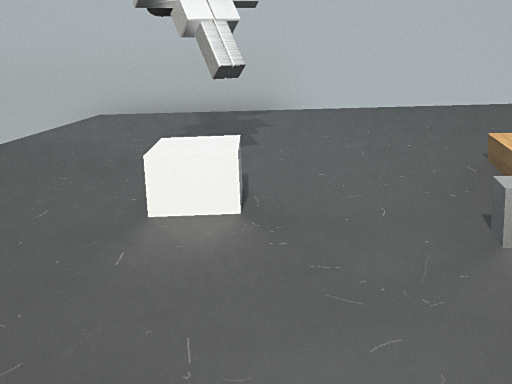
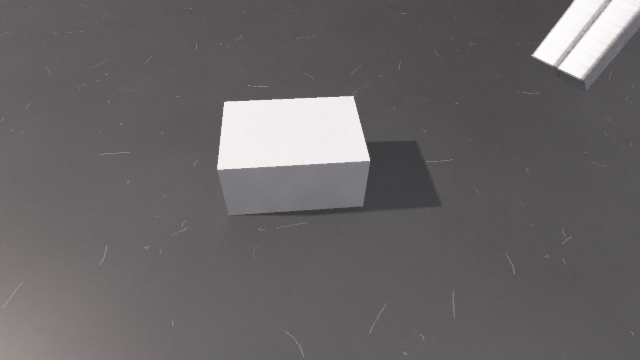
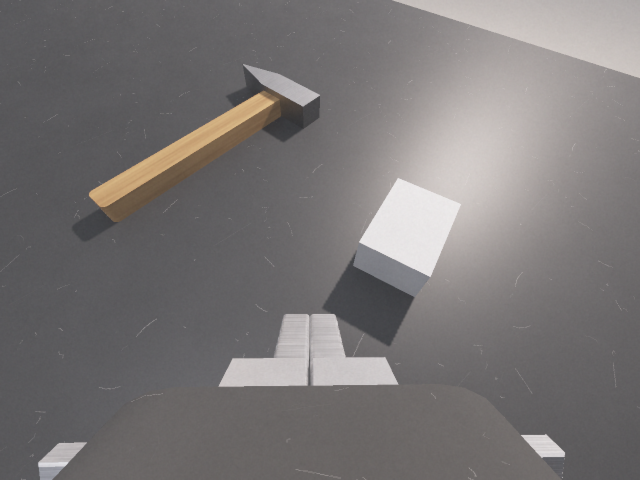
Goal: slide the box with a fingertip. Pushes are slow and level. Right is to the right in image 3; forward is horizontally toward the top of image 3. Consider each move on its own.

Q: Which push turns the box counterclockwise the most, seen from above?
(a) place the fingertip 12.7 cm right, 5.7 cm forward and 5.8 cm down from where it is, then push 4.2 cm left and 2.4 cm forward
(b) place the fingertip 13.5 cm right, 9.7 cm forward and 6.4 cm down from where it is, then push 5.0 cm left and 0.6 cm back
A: (b)

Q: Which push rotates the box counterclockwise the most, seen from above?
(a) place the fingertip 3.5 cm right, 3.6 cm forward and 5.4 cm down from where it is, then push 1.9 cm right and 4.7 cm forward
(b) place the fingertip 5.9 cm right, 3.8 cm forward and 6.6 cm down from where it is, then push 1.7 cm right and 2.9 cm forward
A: (b)

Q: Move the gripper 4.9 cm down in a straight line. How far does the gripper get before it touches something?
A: All the way

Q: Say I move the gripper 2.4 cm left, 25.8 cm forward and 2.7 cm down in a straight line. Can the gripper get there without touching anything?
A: Yes

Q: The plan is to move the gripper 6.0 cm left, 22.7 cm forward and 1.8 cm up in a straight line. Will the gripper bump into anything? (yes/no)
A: no

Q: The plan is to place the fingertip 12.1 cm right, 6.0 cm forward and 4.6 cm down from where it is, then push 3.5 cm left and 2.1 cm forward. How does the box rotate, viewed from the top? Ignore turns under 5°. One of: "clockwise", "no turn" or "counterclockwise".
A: no turn

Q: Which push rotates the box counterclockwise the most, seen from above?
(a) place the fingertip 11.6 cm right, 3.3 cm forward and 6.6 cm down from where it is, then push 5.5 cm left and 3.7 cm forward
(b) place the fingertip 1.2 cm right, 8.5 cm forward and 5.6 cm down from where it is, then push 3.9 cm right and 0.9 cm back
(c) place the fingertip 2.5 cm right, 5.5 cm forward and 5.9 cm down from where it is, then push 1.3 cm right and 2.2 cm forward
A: (b)
